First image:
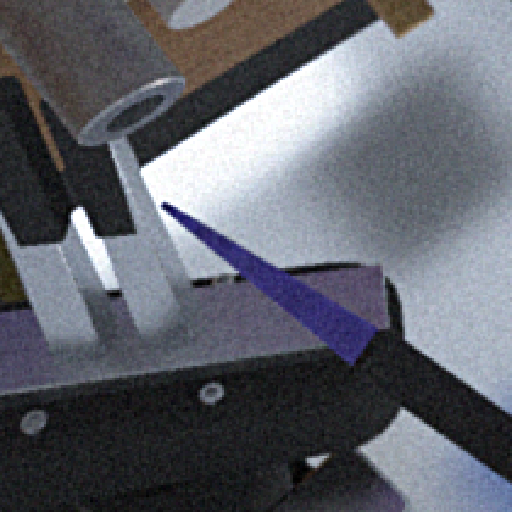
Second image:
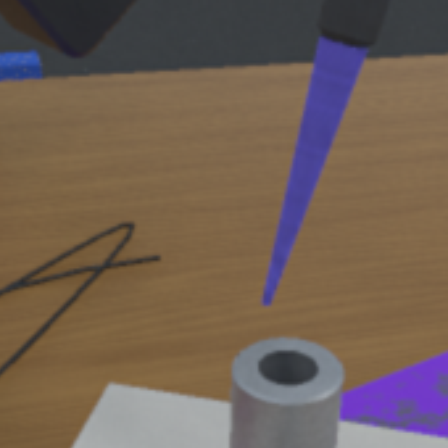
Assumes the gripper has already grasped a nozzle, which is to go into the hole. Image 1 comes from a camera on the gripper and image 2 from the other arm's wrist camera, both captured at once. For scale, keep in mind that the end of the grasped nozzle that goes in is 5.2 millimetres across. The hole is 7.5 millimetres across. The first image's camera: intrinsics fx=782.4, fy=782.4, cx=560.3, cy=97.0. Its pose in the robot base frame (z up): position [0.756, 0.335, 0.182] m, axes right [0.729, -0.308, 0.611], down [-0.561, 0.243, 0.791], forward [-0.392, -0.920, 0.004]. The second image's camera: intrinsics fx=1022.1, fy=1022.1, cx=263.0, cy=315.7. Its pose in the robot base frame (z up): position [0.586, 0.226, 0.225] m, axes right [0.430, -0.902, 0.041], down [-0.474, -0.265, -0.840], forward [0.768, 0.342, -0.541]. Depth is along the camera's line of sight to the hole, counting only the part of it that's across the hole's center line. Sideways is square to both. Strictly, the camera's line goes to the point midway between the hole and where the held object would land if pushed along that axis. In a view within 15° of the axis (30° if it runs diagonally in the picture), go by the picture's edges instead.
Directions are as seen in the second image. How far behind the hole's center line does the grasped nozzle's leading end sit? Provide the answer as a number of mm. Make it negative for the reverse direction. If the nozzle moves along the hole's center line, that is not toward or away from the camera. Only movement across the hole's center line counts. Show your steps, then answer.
The second image: leading end at (265, 303), hole at (288, 367)
The first image: leading end at (162, 203), hole at (135, 113)
Let g be the gap along the axis, d the offset away from the second image's camera, and s the offset to the right in the second image
s ≈ -3.1 mm
In the second image it looks 7.1 mm out along the axis: 0.81 g + 0.58 d + 0.01 s = 7.1
In the first image it looks 10.7 mm out along the axis: 0.96 g - 0.26 d + 0.09 s = 10.7
Solving: g = 10.7 mm, d = -2.7 mm
=> -2.7
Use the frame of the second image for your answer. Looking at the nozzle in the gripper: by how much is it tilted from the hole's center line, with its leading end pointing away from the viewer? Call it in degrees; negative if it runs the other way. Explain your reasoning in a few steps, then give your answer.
If it were straight, the nozzle would be seen about 58° from end-on
It's seen about 69° from end-on
Its tail end leans 69 - 58 = 11° away from the viewer, so its leading end points toward the viewer
=> -11
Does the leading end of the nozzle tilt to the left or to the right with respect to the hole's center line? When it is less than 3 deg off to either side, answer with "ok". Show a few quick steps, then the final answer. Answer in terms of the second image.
Leading end at (265, 303)
30 mm back along its center line: (343, 44)
If it were straight, that would be at (278, 45)
The difference has a component of 65.5 px to the right
At about 9.92 px/mm, that's 65.5 / 9.92 = 6.6 mm
Its tail end leans asin(6.6 / 30) = 13° that way, so its leading end points to the left
=> left
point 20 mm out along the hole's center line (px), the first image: (236, 243)
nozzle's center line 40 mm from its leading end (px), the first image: (430, 392)
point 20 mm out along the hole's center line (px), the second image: (297, 221)
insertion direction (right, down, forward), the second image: [-0.04, 0.84, 0.54]
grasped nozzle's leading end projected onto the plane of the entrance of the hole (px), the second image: (262, 379)
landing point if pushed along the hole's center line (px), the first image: (108, 134)
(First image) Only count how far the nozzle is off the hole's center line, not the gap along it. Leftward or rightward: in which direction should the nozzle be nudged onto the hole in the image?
Rightward
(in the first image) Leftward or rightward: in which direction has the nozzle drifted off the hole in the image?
Leftward
